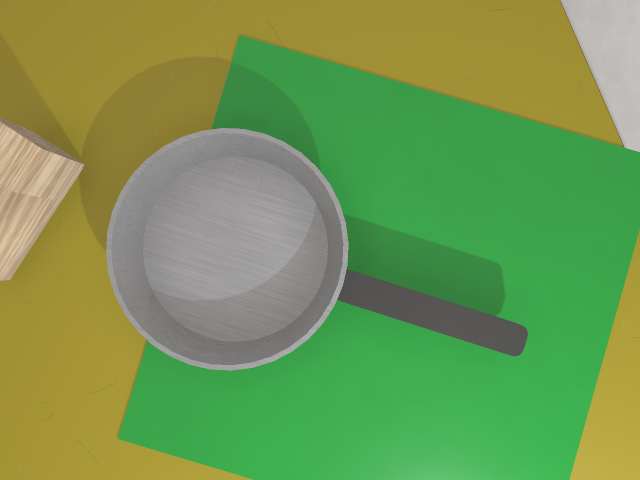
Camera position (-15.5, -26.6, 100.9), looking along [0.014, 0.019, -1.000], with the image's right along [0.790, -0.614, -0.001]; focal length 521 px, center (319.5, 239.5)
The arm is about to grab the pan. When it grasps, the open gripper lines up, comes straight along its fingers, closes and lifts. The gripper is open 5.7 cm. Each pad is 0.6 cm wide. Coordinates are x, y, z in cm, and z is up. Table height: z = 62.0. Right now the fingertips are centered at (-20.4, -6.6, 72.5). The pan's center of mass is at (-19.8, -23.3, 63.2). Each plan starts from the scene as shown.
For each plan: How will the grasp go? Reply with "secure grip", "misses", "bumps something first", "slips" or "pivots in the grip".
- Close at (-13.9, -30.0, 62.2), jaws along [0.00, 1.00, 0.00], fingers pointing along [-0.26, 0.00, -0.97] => bumps something first
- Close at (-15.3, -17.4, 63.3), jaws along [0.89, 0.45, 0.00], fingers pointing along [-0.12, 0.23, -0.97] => pivots in the grip
